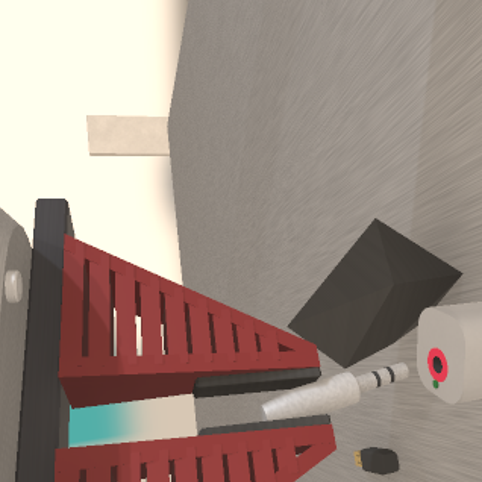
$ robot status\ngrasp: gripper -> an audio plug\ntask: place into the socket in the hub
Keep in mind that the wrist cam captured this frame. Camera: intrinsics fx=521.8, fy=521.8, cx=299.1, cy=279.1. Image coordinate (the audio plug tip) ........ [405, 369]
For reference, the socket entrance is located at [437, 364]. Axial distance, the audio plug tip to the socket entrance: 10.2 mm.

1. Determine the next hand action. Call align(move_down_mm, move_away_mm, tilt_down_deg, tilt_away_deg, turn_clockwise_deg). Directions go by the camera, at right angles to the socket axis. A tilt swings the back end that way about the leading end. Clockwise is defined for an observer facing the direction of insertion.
align(0.1, 3.3, -8, 3, 0)
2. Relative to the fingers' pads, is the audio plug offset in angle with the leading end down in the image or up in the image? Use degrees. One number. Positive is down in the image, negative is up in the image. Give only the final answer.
-12
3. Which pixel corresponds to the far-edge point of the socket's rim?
[432, 365]
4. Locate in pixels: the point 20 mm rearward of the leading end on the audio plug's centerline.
[326, 395]
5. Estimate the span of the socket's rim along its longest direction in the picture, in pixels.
17
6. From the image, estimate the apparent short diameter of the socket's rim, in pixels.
9
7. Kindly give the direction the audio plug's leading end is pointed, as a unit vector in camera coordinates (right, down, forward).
[0.90, -0.20, 0.39]
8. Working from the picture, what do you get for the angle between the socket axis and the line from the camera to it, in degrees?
57
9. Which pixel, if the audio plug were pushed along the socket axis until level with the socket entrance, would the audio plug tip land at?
[445, 363]
